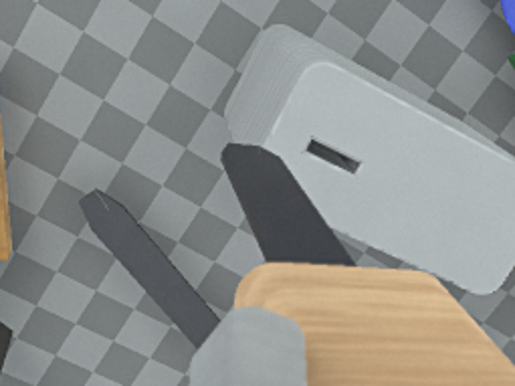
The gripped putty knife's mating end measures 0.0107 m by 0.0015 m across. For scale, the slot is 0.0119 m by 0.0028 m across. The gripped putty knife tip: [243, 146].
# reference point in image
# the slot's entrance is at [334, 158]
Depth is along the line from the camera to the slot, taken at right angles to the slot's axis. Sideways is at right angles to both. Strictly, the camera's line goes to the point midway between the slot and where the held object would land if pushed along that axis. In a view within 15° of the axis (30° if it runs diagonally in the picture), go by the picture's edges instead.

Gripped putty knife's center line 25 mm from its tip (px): [268, 189]
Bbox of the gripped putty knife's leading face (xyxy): [227, 142, 259, 149]
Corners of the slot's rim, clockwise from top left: [312, 139], [361, 164], [354, 175], [306, 151]
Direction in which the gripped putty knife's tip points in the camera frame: [-0.18, -0.40, 0.90]
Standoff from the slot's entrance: 9.1 mm
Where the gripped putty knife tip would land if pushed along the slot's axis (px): [237, 133]
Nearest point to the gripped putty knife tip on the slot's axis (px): [344, 172]
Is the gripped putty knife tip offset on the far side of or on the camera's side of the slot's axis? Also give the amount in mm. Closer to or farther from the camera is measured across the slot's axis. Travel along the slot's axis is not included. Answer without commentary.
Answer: 15.3 mm to the camera's side
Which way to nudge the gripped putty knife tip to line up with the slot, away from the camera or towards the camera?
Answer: Away
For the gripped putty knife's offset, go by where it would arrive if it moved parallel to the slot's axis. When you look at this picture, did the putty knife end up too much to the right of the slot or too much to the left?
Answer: left
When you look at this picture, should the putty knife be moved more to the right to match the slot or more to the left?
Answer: right
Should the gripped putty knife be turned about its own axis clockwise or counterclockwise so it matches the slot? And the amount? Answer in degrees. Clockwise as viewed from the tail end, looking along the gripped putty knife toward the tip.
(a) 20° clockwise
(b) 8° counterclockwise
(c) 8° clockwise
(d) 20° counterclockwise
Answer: a
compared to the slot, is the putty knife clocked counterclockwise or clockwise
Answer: counterclockwise
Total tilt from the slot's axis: 2°
